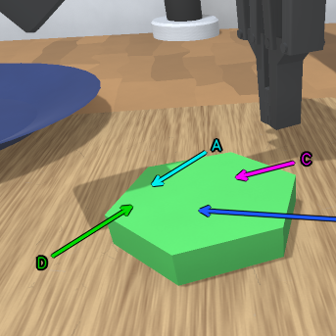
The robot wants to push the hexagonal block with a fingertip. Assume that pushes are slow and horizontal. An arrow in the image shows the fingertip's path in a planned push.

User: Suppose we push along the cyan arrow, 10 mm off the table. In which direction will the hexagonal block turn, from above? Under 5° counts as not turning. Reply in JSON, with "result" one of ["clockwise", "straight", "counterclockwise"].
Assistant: {"result": "counterclockwise"}
